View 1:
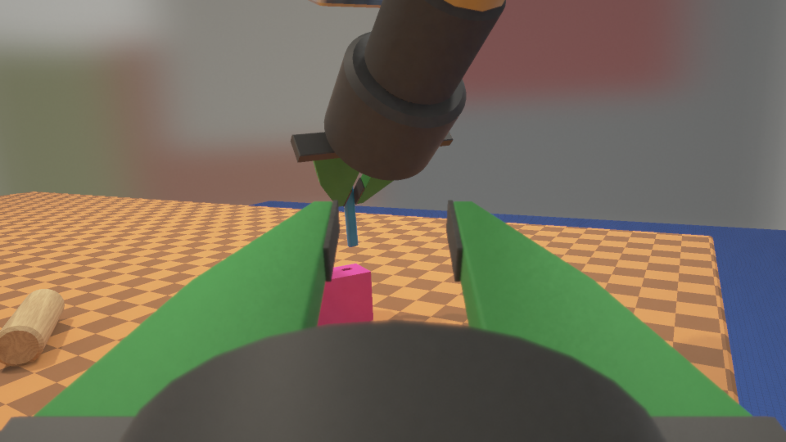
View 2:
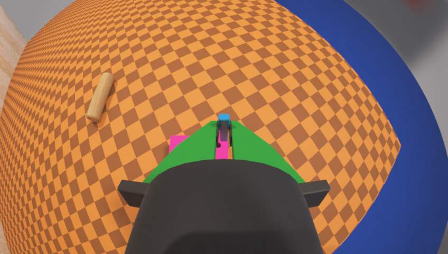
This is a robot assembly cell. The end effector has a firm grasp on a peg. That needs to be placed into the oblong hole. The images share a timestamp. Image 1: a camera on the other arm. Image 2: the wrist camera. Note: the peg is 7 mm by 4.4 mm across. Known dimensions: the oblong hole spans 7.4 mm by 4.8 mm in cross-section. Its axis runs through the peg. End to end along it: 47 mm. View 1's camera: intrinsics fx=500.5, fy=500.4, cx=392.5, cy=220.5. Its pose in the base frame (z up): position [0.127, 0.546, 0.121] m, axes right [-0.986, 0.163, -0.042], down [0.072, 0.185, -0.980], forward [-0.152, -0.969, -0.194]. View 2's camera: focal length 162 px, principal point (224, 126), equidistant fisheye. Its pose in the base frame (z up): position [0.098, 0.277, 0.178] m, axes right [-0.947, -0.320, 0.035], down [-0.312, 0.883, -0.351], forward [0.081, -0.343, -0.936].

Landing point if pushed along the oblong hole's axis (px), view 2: (223, 143)
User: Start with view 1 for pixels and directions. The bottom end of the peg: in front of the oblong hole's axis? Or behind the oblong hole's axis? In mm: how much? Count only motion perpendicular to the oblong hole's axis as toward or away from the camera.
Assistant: Behind, 4.0 mm
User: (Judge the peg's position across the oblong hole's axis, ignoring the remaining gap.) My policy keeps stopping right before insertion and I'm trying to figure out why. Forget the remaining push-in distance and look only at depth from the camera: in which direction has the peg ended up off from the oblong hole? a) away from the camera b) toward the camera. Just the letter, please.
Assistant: a
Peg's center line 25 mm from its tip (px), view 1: (349, 207)
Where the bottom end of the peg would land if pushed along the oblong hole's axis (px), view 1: (354, 266)
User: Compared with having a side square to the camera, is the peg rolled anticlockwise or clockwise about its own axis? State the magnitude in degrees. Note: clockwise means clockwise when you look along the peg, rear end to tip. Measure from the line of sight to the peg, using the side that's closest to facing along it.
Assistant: Hard to tell from this view: probably between 13 deg anticlockwise and 55 deg anticlockwise. I'd look again from closer, or from another side.
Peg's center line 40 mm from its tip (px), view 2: (224, 121)
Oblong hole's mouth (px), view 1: (346, 269)
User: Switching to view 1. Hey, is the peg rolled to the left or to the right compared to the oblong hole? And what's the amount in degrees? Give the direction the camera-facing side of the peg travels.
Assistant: Unclear from this view: probably between 16 deg left and 16 deg right. A closer look or another angle would help.
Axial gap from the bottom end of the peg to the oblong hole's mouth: 13.7 mm
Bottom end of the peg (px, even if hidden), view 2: (224, 139)
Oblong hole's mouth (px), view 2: (217, 145)
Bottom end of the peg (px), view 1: (353, 246)
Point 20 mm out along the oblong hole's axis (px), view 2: (216, 139)
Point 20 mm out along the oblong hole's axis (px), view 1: (344, 238)
